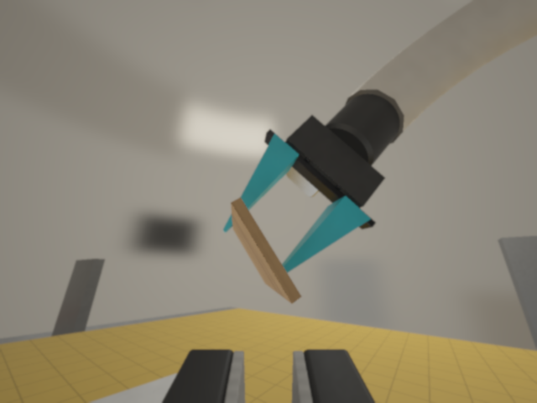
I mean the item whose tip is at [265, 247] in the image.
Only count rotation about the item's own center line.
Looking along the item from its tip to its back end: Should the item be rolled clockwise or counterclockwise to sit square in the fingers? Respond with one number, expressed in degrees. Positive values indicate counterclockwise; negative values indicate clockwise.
15.4

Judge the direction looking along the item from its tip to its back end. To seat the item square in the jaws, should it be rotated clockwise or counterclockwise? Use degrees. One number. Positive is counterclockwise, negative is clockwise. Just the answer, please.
15.4
